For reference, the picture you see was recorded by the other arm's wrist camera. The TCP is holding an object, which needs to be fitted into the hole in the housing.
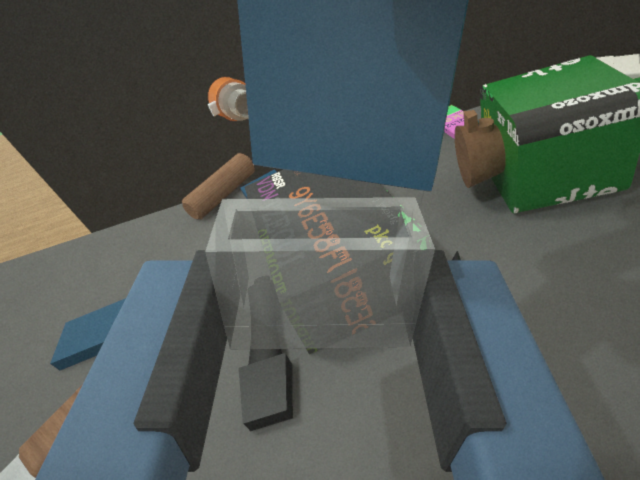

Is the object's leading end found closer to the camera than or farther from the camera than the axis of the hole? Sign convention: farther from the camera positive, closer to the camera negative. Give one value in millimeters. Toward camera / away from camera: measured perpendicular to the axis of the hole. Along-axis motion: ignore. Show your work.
Tip at x=342, y=169, hole at x=319, y=222
Gap along the axis ≈ 8.7 mm
Pushed straight in, it lands at x=340, y=217
Its miss has a component of 4.8 px farther from the camera
Scale that way ≈ 3.74 px/mm
Offset = 4.8 / 3.74 = 1.3 mm
So: 1.3
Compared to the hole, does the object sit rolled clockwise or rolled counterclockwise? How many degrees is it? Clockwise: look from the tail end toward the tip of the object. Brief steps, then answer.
Across its tip, its midline runs from x=262, y=157 to x=433, y=182
Matched to the hole, that would run from x=253, y=169 to x=431, y=169
So it's rolled about 21° clockwise
So: clockwise, 21 degrees
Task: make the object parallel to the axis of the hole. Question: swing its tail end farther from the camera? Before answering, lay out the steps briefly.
Tip at x=342, y=169
10 mm back along its center line: x=345, y=98
If it were straight, that would be at x=345, y=100
The difference has a component of 2.9 px farther from the camera
At about 2.7 px/mm, that's 2.9 / 2.7 = 1.1 mm
Its tail end leans asin(1.1 / 10) = 6° that way, so its tip points closer to the camera
So: no
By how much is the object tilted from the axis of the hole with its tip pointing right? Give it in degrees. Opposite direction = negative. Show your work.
Tip at x=342, y=169
10 mm back along its center line: x=345, y=98
If it were straight, that would be at x=345, y=100
The difference has a component of 0.3 px right
At about 7.67 px/mm, that's 0.3 / 7.67 = 0.0 mm
Its tail end leans asin(0.0 / 10) = 0° that way
So: 0
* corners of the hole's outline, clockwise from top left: x=237, y=209, x=400, y=207, x=409, y=236, x=230, y=238
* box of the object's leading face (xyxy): [253, 150, 436, 192]
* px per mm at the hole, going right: 6.3
